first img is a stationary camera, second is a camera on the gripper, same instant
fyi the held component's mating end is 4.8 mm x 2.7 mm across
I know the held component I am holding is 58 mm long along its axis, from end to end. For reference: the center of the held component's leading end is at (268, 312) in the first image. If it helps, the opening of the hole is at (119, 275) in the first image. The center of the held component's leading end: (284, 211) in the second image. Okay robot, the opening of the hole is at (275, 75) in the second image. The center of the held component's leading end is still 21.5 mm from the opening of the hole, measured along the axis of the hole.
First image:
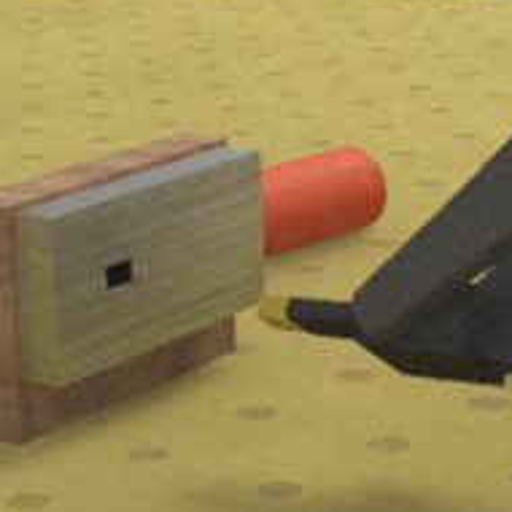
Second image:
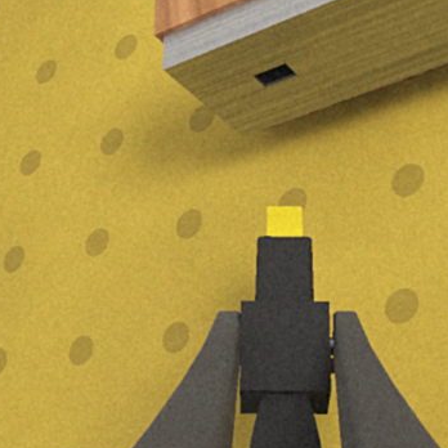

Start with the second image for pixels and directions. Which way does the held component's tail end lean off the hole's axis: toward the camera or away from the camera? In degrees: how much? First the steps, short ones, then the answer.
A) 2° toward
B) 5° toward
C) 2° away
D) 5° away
If it were straight, the held component would be seen about 61° from end-on
It's seen about 59° from end-on
Its tail end leans 61 - 59 = 2° toward the camera, so its leading end points away from the camera
So: A

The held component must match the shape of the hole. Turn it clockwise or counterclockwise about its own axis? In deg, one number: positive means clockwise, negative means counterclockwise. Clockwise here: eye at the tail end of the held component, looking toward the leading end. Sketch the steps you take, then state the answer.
Across its leading end, its midline runs from (267, 211) to (301, 211)
Matched to the hole, that would run from (269, 216) to (299, 206)
So it's rolled about 33° clockwise
So: -33

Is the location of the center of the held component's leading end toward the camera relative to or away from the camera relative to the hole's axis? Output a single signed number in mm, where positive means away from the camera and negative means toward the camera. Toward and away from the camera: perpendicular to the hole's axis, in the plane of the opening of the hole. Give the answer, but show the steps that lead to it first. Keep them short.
The second image: leading end at (284, 211), hole at (275, 75)
The first image: leading end at (268, 312), hole at (119, 275)
Let g be the gap along the axis, d the offset away from the second image's camera, and s the offset to the right in the second image
s ≈ 0.9 mm
In the second image it looks 18.4 mm out along the axis: 0.81 g + 0.58 d = 18.4
In the first image it looks 1.8 mm across the axis (down is positive): 0.97 d + 0.23 s = 1.8
Solving: g = 21.5 mm, d = 1.6 mm
So: 1.6

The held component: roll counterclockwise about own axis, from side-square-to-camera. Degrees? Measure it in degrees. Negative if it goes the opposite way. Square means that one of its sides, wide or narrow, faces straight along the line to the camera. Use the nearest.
-1

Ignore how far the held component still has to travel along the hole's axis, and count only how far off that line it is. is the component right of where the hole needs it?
yes
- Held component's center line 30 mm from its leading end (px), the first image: (502, 337)
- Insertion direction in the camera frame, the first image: [-0.76, -0.05, 0.65]
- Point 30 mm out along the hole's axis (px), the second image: (278, 261)
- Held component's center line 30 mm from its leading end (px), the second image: (284, 414)
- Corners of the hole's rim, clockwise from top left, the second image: (255, 76), (284, 64), (295, 74), (266, 85)
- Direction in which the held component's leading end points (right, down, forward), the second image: [0.00, -0.91, 0.42]
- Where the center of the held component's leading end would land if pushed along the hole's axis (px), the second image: (281, 81)
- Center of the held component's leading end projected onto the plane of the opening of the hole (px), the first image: (120, 290)
